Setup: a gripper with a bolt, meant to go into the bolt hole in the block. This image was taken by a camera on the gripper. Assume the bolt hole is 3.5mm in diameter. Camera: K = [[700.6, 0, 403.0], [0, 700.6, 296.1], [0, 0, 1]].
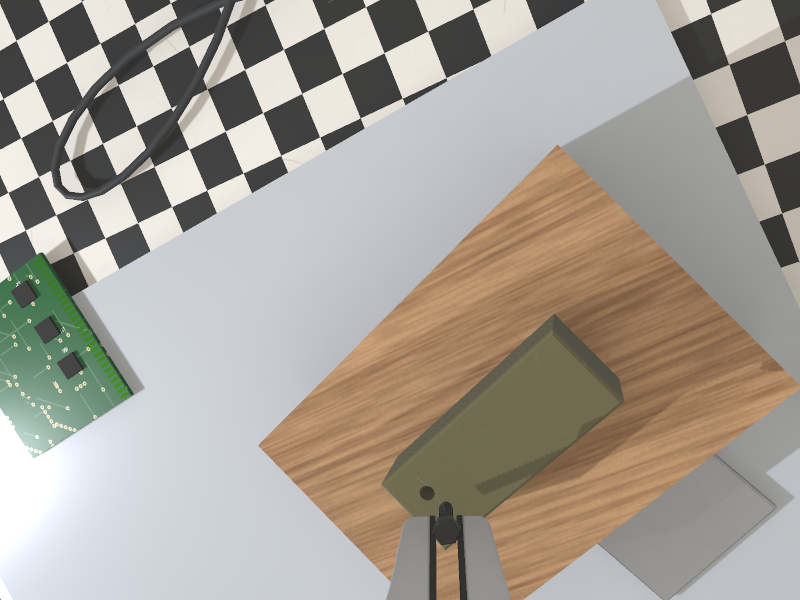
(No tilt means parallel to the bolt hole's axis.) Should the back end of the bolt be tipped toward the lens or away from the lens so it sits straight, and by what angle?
Away from the lens, 17°
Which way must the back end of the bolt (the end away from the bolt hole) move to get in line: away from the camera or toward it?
Away from the camera
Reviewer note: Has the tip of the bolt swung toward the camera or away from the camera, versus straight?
The tip has swung 17° away from the camera.
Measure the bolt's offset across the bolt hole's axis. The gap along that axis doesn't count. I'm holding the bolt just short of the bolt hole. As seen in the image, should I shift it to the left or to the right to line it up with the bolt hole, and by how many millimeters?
To the left, 5.0 mm
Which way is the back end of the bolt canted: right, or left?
It's canted right.
